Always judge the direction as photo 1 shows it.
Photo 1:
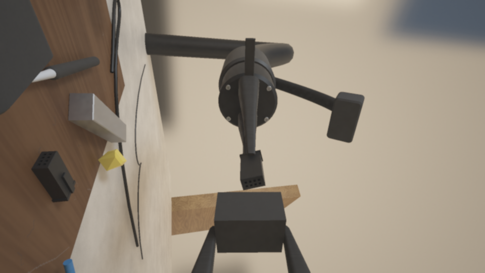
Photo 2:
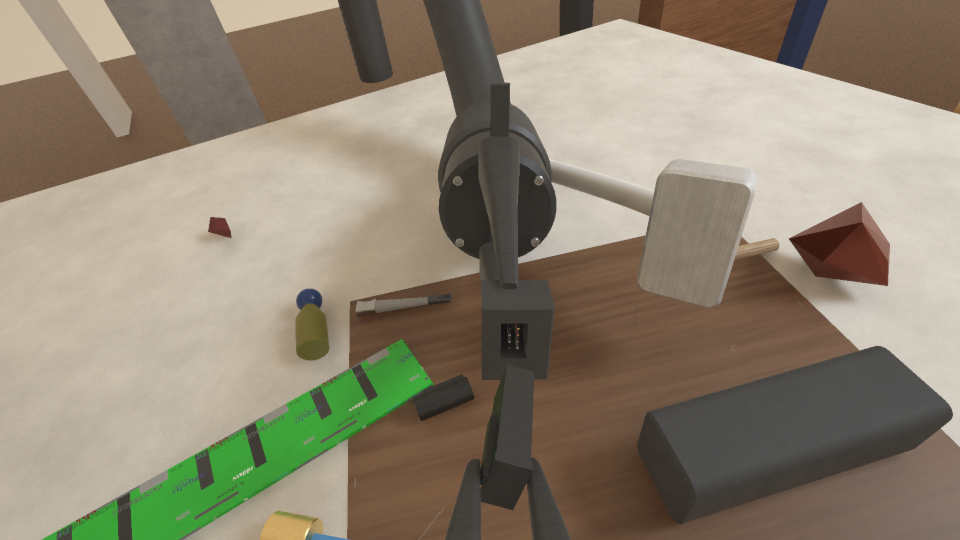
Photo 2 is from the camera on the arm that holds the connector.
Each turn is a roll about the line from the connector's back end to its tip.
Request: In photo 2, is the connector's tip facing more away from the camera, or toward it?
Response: away
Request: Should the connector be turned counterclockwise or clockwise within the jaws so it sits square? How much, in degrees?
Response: clockwise, 16 degrees
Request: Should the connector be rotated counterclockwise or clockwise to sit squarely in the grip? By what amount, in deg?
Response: clockwise, 16 degrees
